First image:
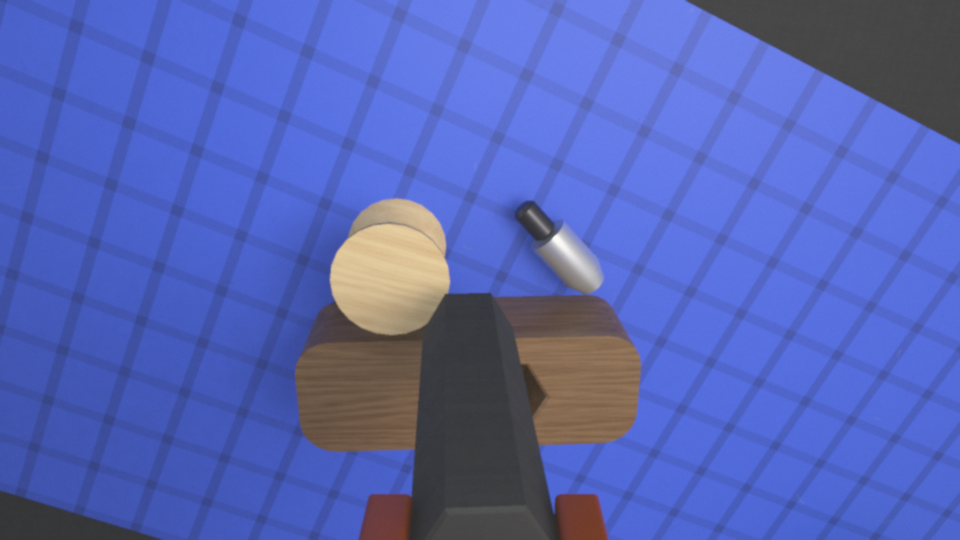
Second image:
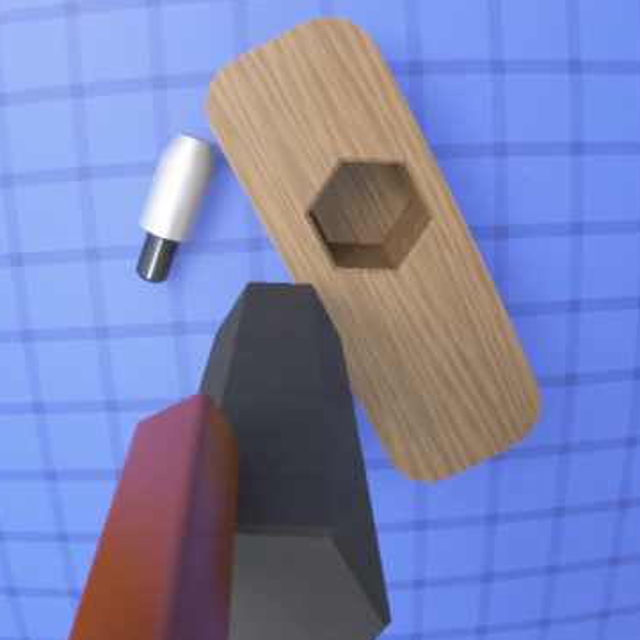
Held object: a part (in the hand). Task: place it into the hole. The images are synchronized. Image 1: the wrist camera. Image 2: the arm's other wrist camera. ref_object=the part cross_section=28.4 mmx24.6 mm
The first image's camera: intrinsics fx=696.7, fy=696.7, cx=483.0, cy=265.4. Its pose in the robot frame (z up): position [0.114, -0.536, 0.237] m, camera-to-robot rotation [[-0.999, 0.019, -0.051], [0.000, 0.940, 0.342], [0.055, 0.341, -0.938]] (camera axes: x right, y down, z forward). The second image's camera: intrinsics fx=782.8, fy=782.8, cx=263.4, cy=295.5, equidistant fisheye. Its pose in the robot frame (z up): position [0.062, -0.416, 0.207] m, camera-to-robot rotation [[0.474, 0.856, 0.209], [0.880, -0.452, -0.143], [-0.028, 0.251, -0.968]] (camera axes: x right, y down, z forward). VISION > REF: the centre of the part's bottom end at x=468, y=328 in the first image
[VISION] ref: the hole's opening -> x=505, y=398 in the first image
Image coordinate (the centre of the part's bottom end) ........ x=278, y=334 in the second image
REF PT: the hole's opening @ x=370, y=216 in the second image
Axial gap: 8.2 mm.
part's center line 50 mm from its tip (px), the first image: x=474, y=411
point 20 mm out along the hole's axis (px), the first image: x=510, y=431
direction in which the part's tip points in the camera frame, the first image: [-0.05, -0.33, 0.94]
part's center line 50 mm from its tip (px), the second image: x=273, y=425
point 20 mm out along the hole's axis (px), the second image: x=381, y=231
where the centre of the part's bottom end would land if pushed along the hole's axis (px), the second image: x=278, y=324
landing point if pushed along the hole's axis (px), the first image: x=467, y=317
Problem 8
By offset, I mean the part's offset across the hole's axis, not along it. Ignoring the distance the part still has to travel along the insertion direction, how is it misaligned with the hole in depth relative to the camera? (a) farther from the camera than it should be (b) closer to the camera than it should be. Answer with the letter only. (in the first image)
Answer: b
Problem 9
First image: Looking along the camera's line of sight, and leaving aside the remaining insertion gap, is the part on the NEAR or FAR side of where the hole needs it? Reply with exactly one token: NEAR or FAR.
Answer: NEAR
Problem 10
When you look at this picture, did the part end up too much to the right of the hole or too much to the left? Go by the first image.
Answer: left
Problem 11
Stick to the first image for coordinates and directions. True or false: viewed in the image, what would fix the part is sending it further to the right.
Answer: True
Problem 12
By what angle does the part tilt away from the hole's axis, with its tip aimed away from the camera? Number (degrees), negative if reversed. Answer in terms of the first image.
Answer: +0.6
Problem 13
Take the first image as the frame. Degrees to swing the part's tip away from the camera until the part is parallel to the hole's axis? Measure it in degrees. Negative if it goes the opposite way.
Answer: -0.6
